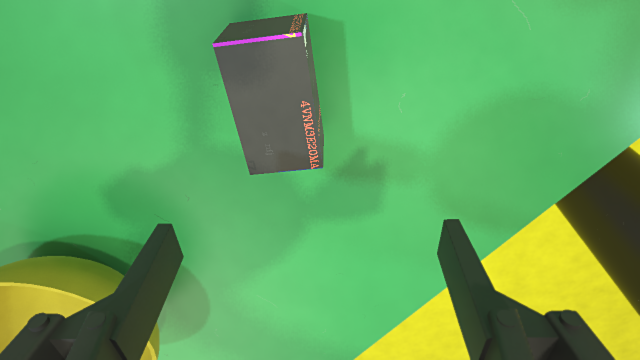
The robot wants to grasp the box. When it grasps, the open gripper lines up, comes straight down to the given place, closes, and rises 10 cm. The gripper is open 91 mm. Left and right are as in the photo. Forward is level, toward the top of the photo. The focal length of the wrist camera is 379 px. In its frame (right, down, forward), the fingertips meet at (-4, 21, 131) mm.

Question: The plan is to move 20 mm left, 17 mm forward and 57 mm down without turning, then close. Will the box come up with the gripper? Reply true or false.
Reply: false
